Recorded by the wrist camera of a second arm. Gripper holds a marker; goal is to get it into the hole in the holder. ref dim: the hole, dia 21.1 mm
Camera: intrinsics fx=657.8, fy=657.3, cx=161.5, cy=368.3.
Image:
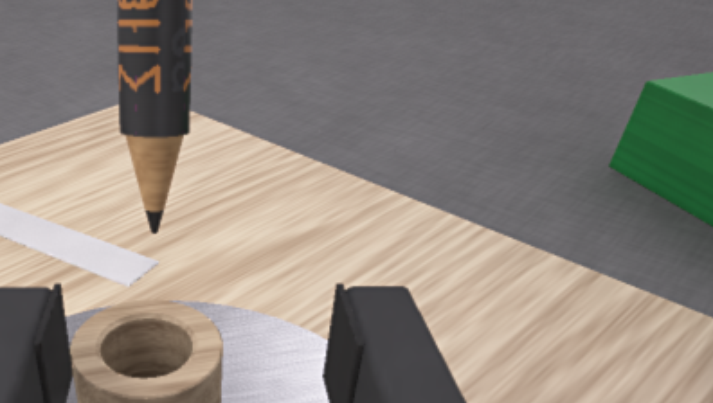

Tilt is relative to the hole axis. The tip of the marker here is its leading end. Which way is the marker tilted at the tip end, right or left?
Left
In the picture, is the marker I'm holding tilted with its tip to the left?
Yes
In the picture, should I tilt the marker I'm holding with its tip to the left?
No
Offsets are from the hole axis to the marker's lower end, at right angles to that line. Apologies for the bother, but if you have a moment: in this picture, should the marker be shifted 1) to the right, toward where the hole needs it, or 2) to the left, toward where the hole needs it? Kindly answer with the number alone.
2
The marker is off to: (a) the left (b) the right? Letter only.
b
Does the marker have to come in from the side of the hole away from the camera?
Yes
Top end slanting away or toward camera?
away
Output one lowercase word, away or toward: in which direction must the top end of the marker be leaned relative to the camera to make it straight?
toward
